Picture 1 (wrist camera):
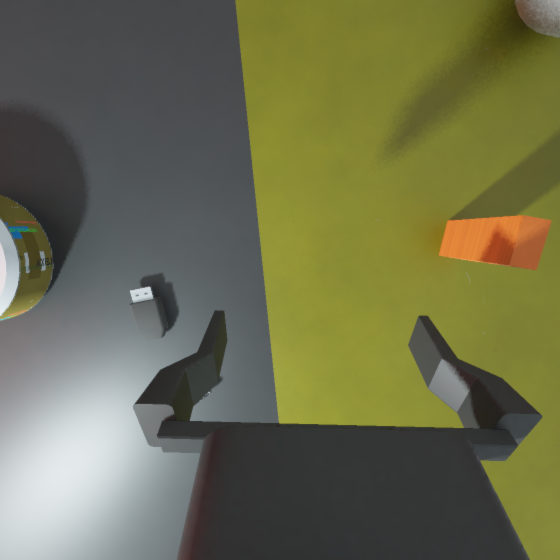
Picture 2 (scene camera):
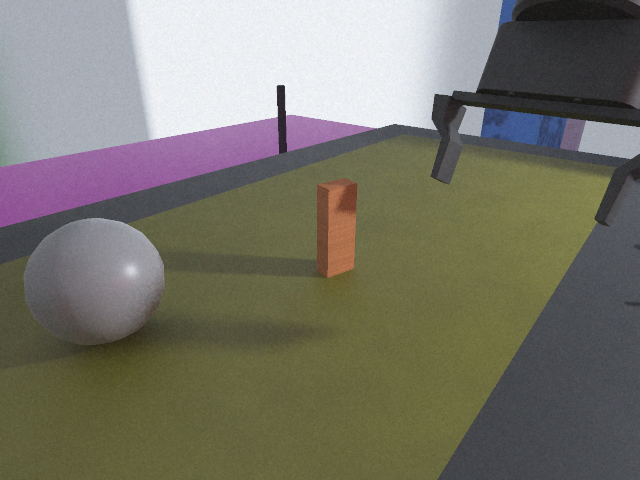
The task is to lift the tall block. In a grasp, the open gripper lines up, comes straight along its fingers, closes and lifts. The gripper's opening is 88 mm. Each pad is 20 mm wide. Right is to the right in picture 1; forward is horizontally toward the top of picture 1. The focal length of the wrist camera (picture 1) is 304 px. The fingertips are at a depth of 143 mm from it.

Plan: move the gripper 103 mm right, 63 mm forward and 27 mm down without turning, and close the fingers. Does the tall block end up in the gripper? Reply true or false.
true
